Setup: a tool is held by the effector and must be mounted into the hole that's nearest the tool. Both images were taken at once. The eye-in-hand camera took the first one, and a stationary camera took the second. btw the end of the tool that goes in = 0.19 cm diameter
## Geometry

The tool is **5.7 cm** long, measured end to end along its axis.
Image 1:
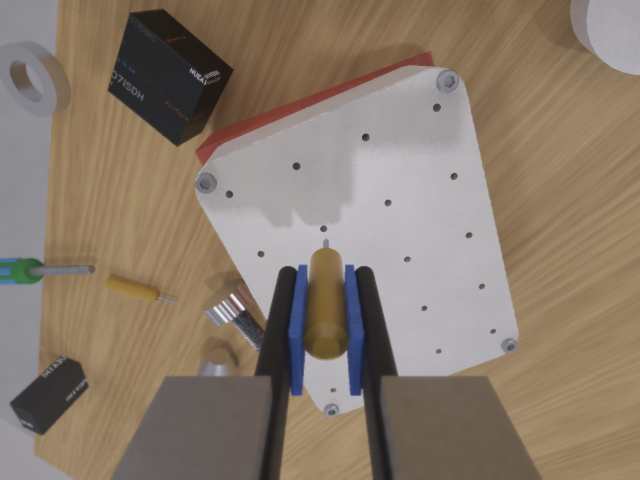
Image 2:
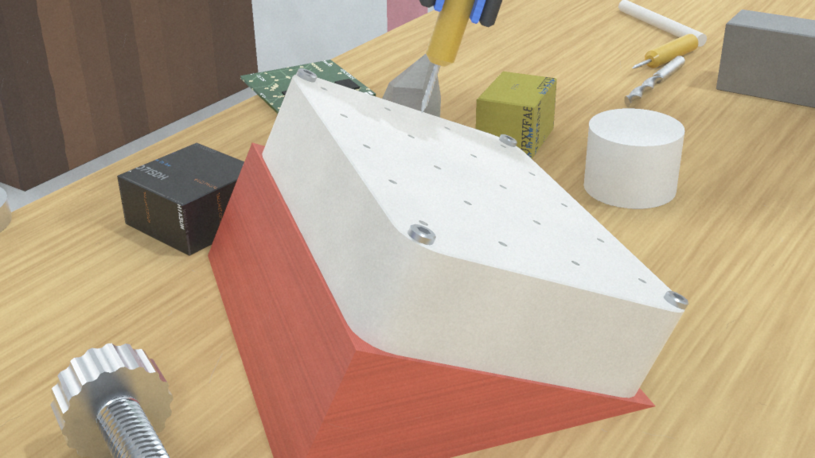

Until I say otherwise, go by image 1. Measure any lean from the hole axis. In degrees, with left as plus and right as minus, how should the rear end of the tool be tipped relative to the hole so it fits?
-5.0°
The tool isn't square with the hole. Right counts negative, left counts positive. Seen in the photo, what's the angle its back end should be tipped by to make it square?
-5.0°
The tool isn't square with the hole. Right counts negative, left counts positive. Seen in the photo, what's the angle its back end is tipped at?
5.0°
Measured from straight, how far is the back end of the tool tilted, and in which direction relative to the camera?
3.3°, toward the camera
